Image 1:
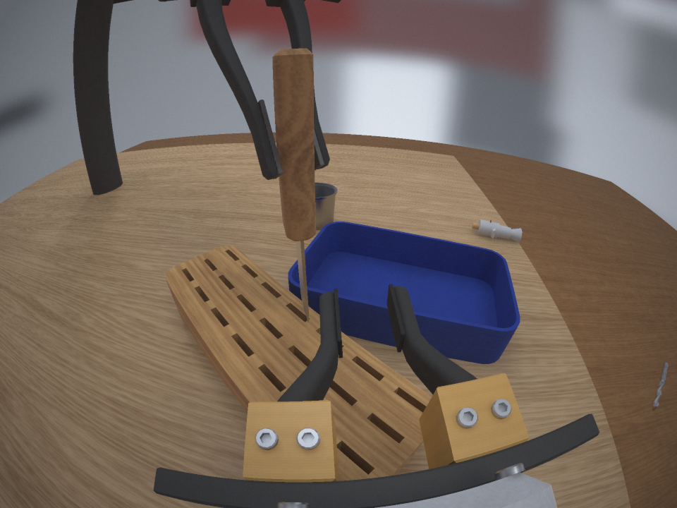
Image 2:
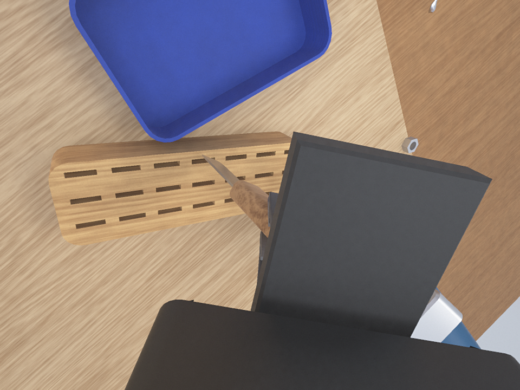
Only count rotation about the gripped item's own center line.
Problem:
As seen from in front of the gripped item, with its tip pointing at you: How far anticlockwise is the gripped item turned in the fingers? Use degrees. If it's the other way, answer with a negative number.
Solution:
21
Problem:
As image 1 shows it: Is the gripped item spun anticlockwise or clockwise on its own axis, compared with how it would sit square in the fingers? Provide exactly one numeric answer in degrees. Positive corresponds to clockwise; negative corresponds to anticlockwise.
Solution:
21
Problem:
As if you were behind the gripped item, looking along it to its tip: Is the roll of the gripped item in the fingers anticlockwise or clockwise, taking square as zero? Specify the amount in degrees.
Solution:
21° clockwise
